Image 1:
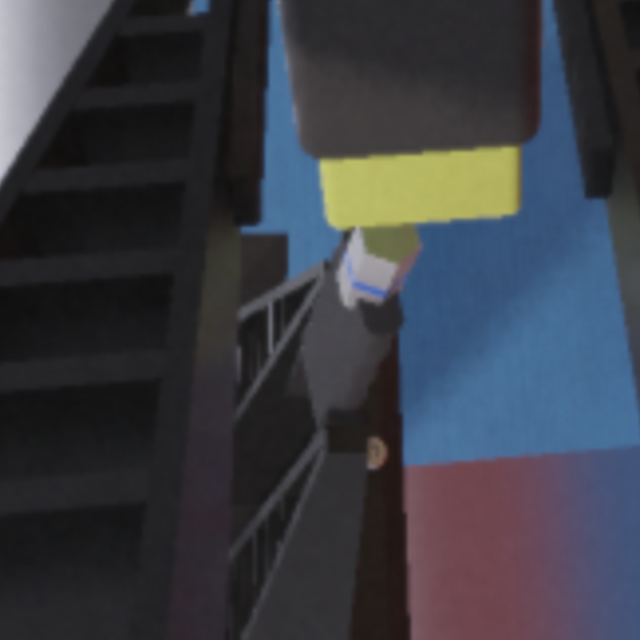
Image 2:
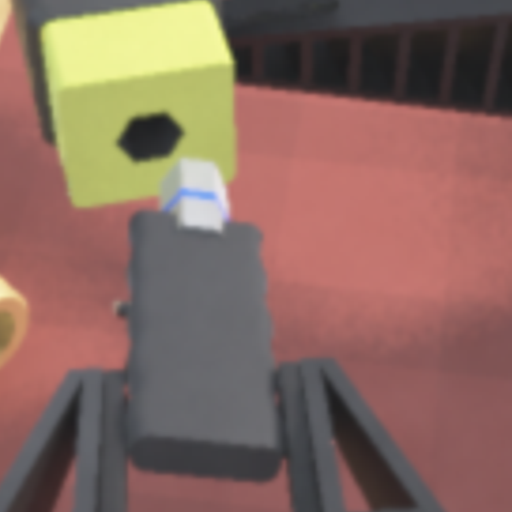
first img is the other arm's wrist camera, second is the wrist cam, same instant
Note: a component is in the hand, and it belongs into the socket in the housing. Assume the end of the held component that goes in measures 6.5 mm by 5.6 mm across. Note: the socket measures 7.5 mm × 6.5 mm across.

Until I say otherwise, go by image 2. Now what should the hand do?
Swing the component's rear end 8.0° right and 15.3° to the far side, pivoting on its tip. Turn it 12.6° counterclockwise, as seen from its rear end. Move the component 3 mm left and 3 mm to the far side. Then guide it straight in.

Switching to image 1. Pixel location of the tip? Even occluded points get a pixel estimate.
[389, 234]

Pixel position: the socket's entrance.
[420, 138]

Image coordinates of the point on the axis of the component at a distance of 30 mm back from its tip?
[338, 352]

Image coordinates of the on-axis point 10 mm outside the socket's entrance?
[424, 205]

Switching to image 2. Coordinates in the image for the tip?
[193, 184]

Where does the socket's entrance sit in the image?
[150, 137]

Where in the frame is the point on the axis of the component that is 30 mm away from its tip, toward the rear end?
[202, 377]

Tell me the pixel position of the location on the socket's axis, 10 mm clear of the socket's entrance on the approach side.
[171, 204]

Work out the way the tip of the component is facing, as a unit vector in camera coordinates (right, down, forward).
[-0.09, -0.64, 0.77]

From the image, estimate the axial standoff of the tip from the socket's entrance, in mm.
11 mm

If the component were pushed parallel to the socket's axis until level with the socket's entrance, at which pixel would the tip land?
[168, 109]

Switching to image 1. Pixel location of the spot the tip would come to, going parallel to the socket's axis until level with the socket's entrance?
[383, 159]

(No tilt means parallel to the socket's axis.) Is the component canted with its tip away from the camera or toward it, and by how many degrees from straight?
Tip toward the camera, 11.2°
